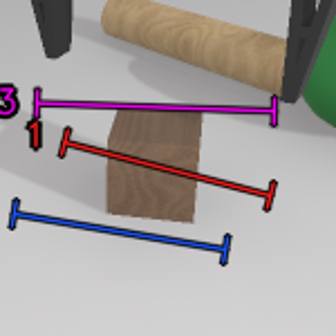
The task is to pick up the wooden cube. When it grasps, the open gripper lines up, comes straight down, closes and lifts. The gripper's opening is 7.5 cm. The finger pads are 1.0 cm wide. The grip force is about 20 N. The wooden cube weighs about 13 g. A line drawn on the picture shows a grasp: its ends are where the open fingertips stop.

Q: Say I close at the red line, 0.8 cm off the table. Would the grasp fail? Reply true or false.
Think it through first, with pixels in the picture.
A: Open fingertips: (64, 142) and (270, 195)
Way in: clear.
The fingers overlap it by 2.0 cm from their tips.
Width at the pads: 3.2 cm
Once gripped, the pads press on it about 5° from head-on.
Weight: about 13 g
Center of mass: (155, 160), 0.8 cm horizontally from the middle of where it's gripped
The pads can hold that.
Answer: false
